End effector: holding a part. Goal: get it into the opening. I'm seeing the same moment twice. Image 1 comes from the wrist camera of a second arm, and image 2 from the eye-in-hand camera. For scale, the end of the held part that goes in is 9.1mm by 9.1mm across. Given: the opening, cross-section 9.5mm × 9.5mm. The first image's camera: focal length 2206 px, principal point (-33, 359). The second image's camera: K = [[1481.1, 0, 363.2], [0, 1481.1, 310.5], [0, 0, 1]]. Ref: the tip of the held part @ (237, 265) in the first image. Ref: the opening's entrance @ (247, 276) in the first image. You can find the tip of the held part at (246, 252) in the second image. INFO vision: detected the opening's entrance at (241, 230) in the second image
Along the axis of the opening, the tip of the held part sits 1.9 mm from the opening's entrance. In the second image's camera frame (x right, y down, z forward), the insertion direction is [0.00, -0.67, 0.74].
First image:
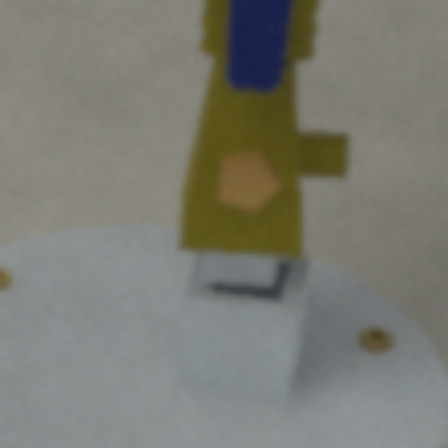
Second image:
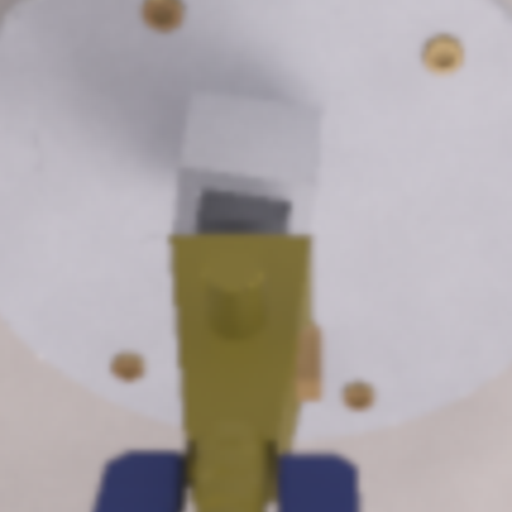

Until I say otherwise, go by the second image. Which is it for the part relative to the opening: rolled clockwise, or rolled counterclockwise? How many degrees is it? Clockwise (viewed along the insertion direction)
counterclockwise, 9°

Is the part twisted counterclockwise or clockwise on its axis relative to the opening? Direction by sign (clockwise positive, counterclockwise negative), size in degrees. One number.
-9

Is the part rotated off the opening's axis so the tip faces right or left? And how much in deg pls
left, 1°

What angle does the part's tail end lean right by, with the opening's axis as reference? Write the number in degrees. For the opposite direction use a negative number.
1

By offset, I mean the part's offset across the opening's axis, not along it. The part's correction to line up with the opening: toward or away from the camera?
Toward

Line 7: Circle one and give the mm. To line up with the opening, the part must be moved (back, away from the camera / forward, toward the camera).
Forward, toward the camera, 1.4 mm
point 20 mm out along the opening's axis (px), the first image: (262, 135)
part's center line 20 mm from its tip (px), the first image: (250, 125)
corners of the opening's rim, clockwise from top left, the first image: (217, 252), (291, 263), (279, 302), (203, 290)
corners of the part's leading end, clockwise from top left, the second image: (202, 220), (286, 220), (288, 283), (207, 283)
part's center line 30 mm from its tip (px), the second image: (233, 471)
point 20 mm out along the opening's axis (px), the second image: (227, 364)
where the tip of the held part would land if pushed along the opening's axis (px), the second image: (247, 240)
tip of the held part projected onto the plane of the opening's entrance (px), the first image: (236, 278)

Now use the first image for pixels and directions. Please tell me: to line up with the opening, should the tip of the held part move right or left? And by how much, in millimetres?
right, 1.4 mm

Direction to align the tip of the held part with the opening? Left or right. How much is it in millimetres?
right, 1.4 mm
